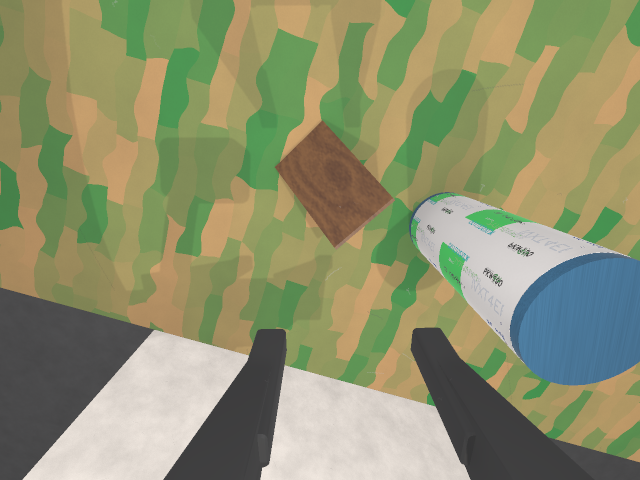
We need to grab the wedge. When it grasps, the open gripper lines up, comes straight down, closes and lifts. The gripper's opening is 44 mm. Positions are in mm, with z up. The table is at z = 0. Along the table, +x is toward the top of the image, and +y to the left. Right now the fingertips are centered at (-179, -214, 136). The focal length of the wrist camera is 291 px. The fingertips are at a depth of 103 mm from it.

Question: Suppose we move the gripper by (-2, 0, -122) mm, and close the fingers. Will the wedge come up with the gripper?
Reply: No.

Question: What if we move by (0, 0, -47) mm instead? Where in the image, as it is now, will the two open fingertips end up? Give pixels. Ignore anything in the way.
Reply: (295, 280) and (382, 279)

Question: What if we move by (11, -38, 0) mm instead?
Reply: (397, 312) and (526, 311)
